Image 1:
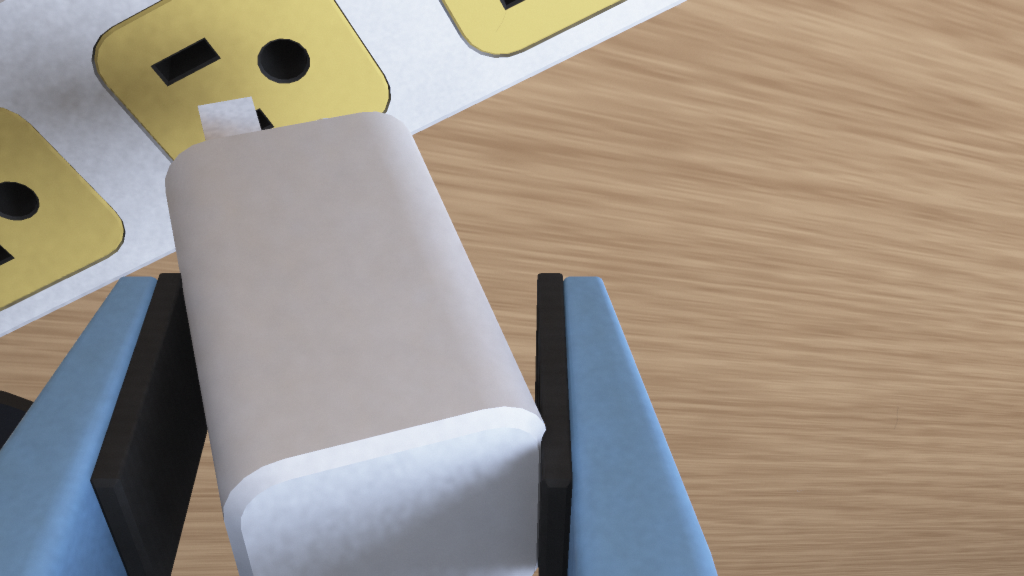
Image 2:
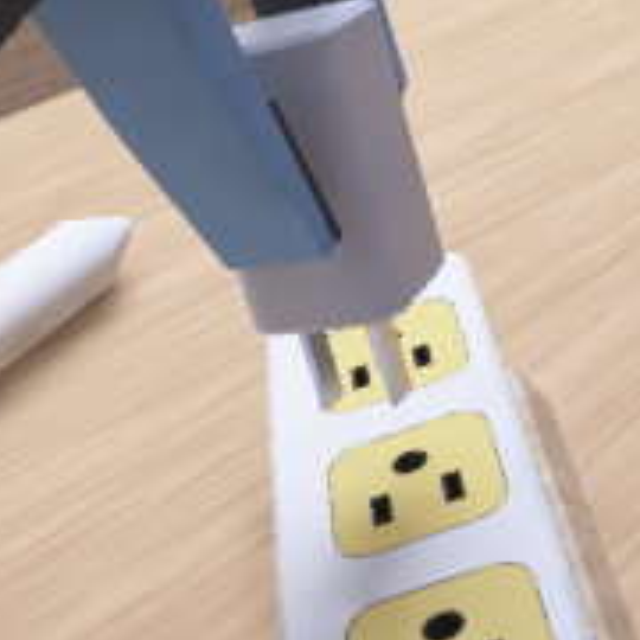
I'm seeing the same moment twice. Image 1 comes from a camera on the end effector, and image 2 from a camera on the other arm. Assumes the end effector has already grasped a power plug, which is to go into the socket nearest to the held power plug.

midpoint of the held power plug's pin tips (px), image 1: (275, 140)
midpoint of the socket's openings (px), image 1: (246, 80)
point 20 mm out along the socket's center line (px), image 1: (243, 169)
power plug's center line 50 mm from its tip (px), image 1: (367, 439)
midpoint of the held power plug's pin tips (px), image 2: (379, 387)
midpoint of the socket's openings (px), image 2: (413, 480)
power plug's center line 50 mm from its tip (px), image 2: (295, 104)
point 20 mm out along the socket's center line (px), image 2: (375, 387)
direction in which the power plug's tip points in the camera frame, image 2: [0.25, 0.92, 0.30]
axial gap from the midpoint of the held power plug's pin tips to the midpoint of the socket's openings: 17.1 mm
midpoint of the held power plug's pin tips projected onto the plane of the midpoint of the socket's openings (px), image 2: (411, 466)
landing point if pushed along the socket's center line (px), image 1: (275, 67)

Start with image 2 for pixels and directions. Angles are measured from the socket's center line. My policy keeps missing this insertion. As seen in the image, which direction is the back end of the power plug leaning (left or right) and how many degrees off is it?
Right, 5 degrees

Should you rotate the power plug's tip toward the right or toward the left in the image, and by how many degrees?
Toward the right, 5°

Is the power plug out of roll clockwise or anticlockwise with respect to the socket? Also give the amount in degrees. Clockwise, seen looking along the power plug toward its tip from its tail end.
clockwise, 25°

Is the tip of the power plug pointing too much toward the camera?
Yes

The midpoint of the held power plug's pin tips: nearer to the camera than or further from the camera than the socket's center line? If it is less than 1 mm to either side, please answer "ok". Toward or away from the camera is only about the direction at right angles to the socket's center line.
further

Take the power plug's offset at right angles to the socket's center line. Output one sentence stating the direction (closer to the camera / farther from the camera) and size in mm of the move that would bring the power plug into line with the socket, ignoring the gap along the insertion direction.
Move it 4.4 mm closer to the camera.

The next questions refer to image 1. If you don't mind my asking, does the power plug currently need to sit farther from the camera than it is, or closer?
farther

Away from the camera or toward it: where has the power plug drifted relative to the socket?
Toward it
